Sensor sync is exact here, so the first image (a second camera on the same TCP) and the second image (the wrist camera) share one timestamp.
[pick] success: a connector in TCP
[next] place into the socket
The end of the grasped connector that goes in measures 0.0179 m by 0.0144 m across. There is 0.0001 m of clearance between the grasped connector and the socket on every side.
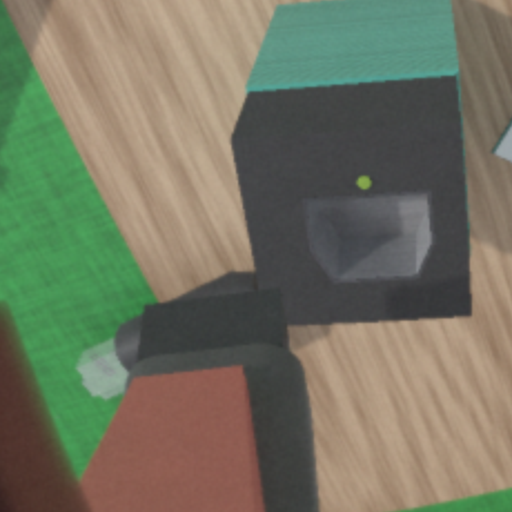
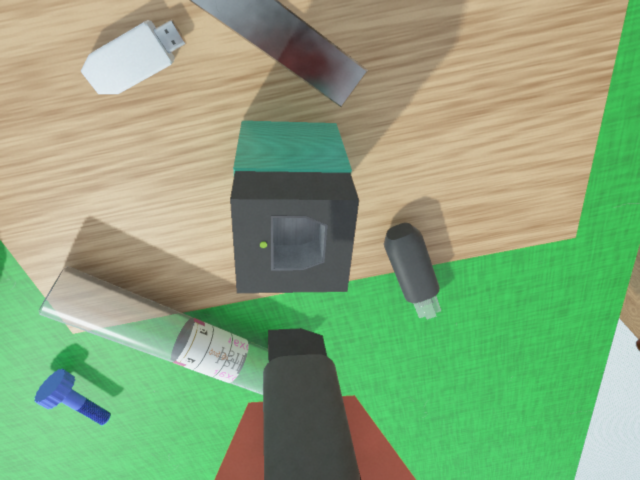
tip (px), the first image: (221, 337)
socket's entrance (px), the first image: (371, 238)
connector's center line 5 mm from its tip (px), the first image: (220, 361)
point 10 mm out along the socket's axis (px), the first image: (368, 276)
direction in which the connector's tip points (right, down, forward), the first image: [-0.03, -0.43, 0.90]
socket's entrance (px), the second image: (298, 244)
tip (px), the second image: (295, 354)
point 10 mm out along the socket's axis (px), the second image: (300, 265)
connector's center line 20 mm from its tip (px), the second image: (301, 415)
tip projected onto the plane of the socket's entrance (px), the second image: (292, 292)
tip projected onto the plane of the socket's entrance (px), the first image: (249, 237)
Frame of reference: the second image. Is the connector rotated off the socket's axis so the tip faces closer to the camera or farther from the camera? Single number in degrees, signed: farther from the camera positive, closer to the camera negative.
9
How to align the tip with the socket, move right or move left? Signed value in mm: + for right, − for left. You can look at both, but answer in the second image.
3
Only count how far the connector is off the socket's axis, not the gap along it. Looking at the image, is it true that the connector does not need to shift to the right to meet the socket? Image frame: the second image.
No
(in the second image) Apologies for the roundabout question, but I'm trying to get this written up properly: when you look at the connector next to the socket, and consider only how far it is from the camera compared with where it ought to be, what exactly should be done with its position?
Move it closer to the camera
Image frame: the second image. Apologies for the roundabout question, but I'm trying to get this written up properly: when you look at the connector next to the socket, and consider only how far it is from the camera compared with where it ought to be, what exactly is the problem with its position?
It's too far from the camera
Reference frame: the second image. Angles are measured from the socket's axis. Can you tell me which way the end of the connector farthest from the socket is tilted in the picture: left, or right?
Right
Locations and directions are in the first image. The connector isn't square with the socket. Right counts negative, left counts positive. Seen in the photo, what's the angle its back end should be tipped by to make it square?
9°
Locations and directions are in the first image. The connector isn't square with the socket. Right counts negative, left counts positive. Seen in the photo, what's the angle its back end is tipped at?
-9°
